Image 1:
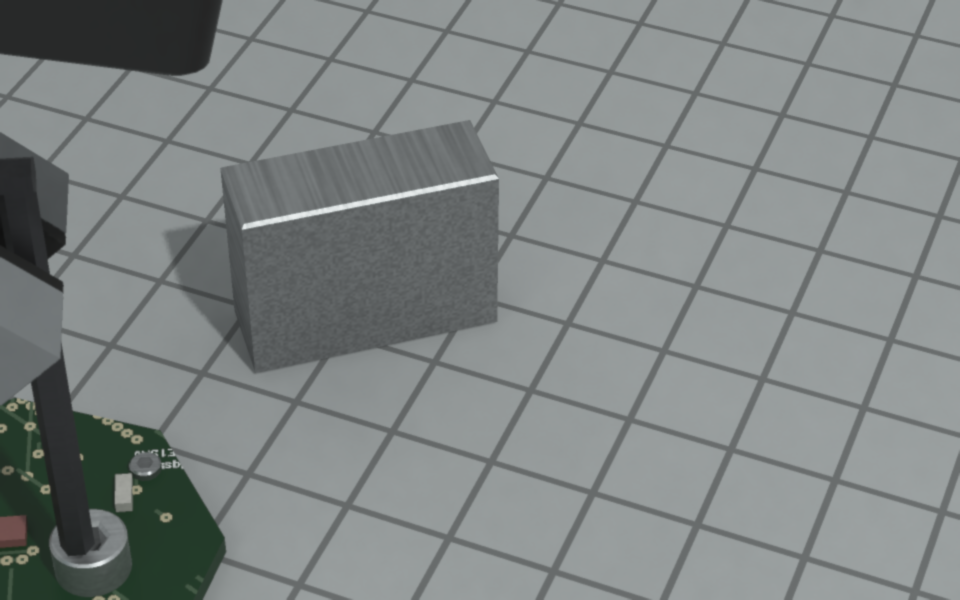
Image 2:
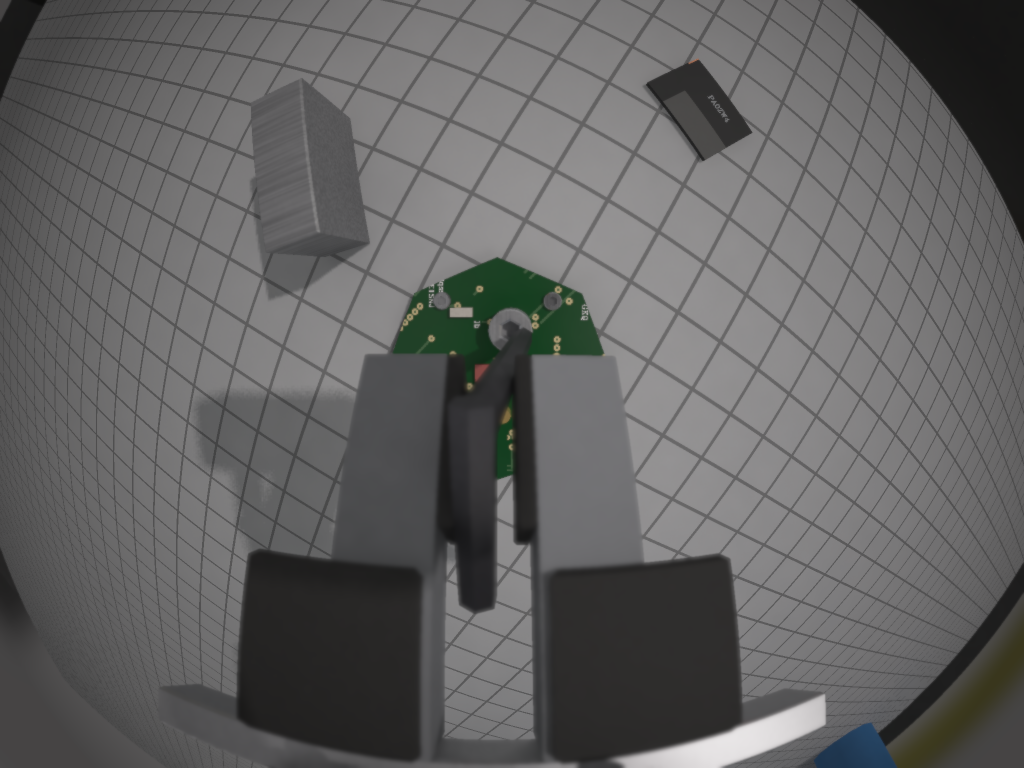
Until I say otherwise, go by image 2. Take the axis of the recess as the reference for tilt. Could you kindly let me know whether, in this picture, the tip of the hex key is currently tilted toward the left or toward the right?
The tip is tilted toward the right.

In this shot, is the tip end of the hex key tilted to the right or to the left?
It's tilted to the right.

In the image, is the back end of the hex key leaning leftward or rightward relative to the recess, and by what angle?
Leftward, 4°

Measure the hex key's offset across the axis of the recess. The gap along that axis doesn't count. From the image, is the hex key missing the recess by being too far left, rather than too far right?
No

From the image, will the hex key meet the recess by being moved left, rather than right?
Yes

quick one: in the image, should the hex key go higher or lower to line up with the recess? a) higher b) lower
a
